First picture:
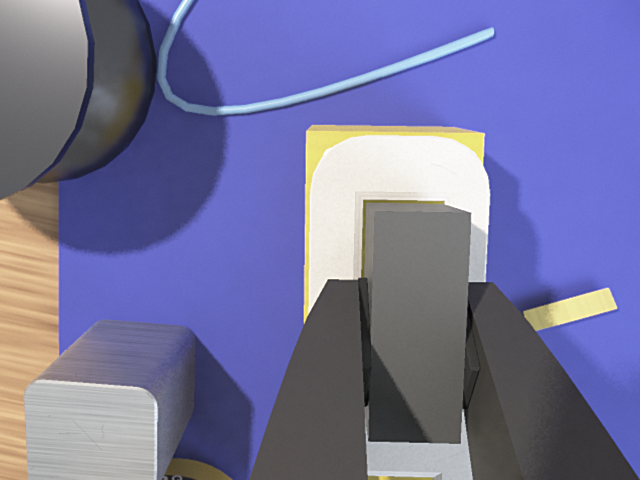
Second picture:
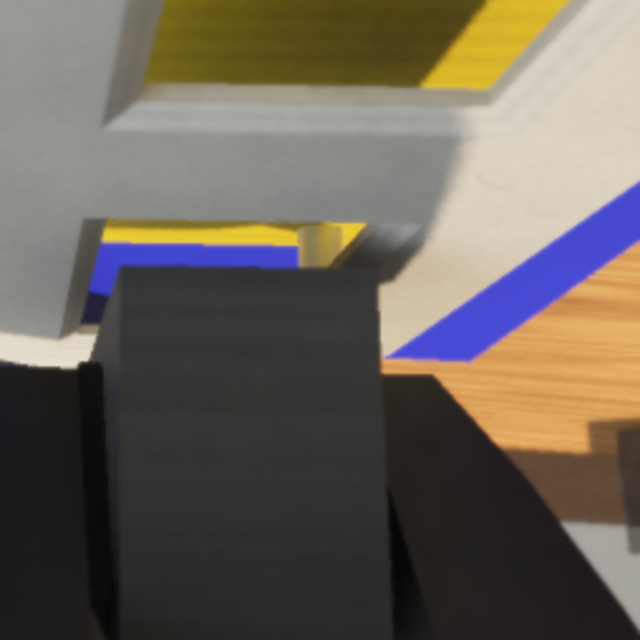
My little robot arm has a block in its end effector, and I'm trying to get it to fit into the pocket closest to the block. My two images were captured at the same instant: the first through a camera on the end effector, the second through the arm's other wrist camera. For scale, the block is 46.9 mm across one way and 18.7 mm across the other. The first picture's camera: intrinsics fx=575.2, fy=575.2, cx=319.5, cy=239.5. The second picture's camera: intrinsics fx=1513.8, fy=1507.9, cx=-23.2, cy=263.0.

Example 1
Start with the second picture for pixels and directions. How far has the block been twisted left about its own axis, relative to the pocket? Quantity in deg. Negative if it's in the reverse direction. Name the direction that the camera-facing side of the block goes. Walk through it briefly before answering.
Across its leading end, its midline runs from (99, 326) to (313, 330)
Matched to the pocket, that would run from (99, 326) to (313, 330)
So it's rolled about 0°
Final answer: 0

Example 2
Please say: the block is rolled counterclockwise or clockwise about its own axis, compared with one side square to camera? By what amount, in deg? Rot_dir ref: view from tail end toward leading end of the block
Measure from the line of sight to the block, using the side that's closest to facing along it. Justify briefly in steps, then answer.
Across its leading end, its midline runs from (99, 326) to (313, 330)
Square to the camera, that would run from (99, 328) to (315, 327)
So it's rolled about 8° clockwise
Final answer: 8° clockwise
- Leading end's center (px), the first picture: (402, 299)
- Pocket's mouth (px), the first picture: (401, 297)
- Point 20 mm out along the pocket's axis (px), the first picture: (412, 317)
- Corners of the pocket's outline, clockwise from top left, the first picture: (363, 199), (446, 200), (437, 391), (358, 389)
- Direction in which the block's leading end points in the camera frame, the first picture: [0.02, -0.12, 0.99]
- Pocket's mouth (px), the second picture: (204, 298)
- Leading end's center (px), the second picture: (206, 328)
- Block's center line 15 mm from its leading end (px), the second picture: (208, 499)
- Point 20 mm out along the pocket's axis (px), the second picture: (207, 527)
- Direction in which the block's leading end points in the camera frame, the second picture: [0.02, -0.97, 0.23]
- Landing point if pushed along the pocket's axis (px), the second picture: (205, 298)
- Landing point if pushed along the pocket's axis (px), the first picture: (400, 296)
